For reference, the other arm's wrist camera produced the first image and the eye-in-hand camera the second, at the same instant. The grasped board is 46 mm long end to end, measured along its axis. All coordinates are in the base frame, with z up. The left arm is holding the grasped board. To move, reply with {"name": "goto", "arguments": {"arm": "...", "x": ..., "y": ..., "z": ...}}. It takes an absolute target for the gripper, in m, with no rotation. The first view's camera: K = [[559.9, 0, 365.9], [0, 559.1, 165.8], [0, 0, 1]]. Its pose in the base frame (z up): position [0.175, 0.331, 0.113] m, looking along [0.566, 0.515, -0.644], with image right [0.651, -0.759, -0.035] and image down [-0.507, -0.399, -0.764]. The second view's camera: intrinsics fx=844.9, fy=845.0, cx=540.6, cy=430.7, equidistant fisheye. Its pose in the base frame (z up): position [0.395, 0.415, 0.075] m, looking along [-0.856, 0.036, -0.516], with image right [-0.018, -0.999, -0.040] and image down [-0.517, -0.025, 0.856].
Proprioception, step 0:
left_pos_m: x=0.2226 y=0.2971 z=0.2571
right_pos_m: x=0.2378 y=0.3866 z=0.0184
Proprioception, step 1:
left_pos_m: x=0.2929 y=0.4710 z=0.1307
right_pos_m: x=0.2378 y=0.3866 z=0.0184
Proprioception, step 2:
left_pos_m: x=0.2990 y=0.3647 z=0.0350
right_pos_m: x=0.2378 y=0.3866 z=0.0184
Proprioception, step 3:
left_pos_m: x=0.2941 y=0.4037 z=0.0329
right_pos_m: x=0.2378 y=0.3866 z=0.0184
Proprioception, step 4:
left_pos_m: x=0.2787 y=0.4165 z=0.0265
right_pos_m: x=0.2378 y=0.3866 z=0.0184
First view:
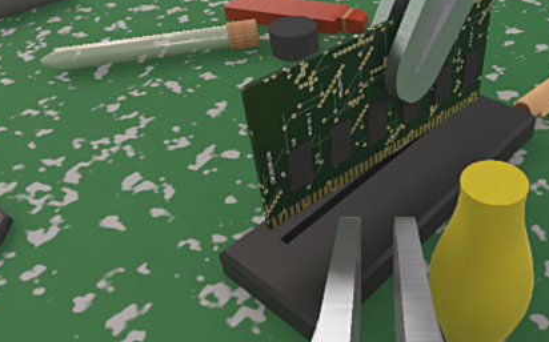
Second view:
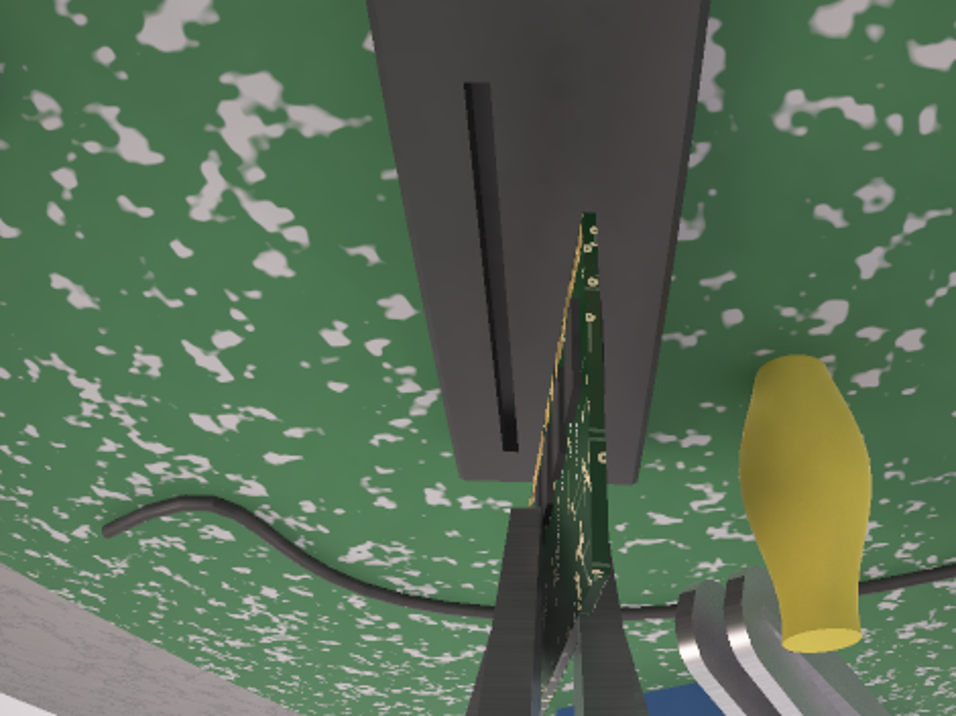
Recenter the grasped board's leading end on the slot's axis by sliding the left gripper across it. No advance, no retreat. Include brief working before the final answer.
Now at x=0.2787 y=0.4165 z=0.0265
Move by x=0.0080 y=0.0091 z=0.0000
x: 0.2787 + 0.0080 = 0.2867
y: 0.4165 + 0.0091 = 0.4256
z: 0.0265 + 0.0000 = 0.0265
Final answer: {"name": "goto", "arguments": {"arm": "left", "x": 0.2867, "y": 0.4256, "z": 0.0265}}
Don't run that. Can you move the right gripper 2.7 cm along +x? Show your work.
Now at x=0.2378 y=0.3866 z=0.0184
Move by x=0.0270 y=0.0000 z=0.0000
x: 0.2378 + 0.0270 = 0.2648
y: 0.3866 + 0.0000 = 0.3866
z: 0.0184 + 0.0000 = 0.0184
Final answer: {"name": "goto", "arguments": {"arm": "right", "x": 0.2648, "y": 0.3866, "z": 0.0184}}
